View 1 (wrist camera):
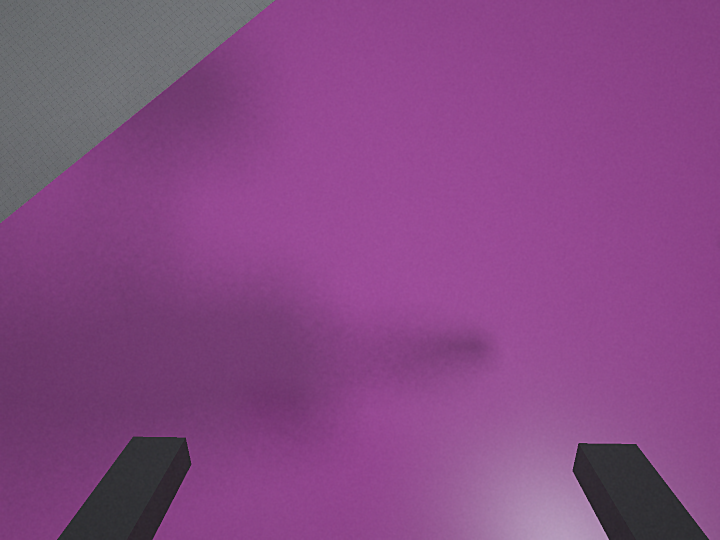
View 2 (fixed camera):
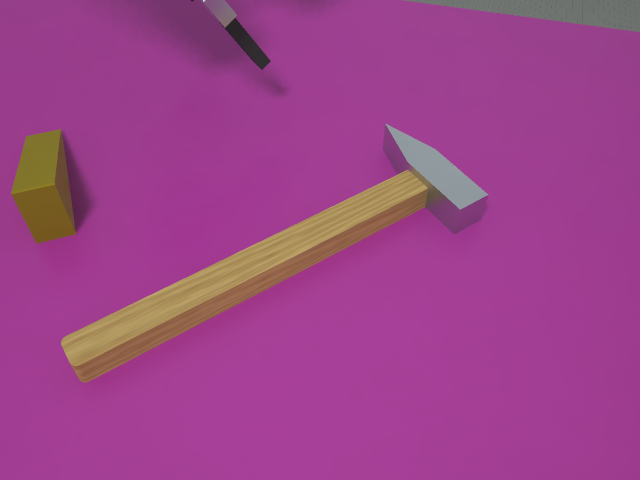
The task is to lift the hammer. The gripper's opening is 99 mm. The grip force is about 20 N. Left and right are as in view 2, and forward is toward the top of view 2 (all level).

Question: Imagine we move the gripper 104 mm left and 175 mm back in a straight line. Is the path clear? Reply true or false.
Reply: true
